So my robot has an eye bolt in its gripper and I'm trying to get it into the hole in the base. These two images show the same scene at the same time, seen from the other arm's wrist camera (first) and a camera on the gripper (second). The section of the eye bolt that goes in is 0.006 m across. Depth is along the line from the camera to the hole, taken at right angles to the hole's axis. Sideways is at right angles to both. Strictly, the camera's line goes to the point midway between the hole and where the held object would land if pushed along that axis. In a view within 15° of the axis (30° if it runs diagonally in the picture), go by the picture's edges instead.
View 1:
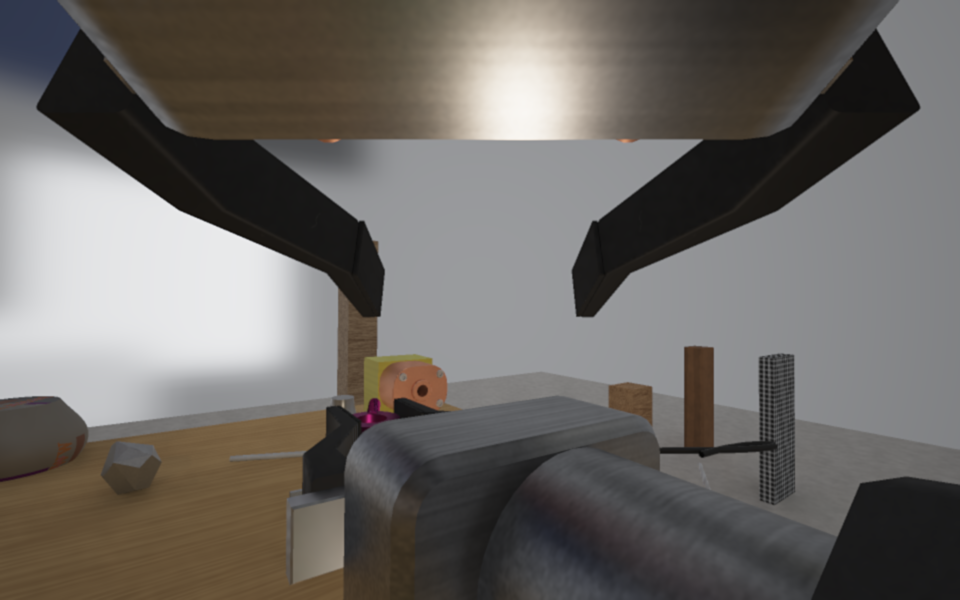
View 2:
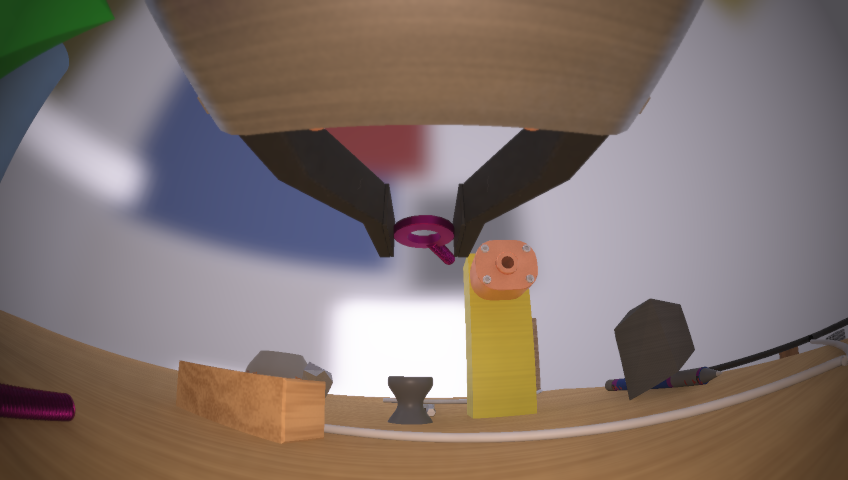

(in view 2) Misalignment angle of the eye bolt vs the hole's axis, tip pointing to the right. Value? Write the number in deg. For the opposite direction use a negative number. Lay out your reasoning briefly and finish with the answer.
Tip at [449, 259]
30 mm back along its center line: [426, 235]
If it were straight, that would be at [454, 232]
The difference has a component of 24.3 px to the left
At about 2.49 px/mm, that's 24.3 / 2.49 = 9.8 mm
Its tail end leans asin(9.8 / 30) = 19° that way, so its tip points to the right
Answer: 19
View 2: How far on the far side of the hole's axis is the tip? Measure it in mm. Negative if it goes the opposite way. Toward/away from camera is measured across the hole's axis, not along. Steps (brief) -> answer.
View 2: tip at [449, 259], hole at [507, 262]
View 1: tip at [374, 403], hole at [422, 390]
Let g be the gap along the axis, d the offset away from view 2's camera, and s the offset to the right in view 2
s ≈ -27.2 mm
In view 2 it looks -13.8 mm out along the axis: 0.42 g + 0.89 d + 0.17 s = -13.8
In view 1 it looks 14.4 mm across the axis (down is positive): -1.0 d = 14.4
Solving: g = 8.7 mm, d = -14.4 mm
Answer: -14.4
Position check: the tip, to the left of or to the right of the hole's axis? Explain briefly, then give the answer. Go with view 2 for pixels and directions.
Tip at [449, 259], hole at [507, 262]
Gap along the axis ≈ 8.9 mm
Pushed straight in, it lands at [448, 265]
Its miss has a component of 53.5 px to the left
Scale that way ≈ 1.96 px/mm
Offset = 53.5 / 1.96 = 27.3 mm
Answer: Left
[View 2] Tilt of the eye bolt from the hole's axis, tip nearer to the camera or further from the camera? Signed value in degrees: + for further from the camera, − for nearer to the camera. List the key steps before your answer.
Tip at [449, 259]
30 mm back along its center line: [426, 235]
If it were straight, that would be at [454, 232]
The difference has a component of 12.2 px nearer to the camera
At about 2.29 px/mm, that's 12.2 / 2.29 = 5.3 mm
Its tail end leans asin(5.3 / 30) = 10° that way, so its tip points further from the camera
Answer: 10
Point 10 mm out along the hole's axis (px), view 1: [430, 394]
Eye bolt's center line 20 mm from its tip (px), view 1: [372, 414]
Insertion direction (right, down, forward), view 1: [-0.54, 0.01, 0.84]
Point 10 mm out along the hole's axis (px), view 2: [512, 255]
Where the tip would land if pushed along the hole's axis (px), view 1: [368, 400]
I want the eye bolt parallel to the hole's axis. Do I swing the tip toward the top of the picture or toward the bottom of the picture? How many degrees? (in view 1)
11° down
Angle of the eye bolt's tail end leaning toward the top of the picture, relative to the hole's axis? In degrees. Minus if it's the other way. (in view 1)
-11
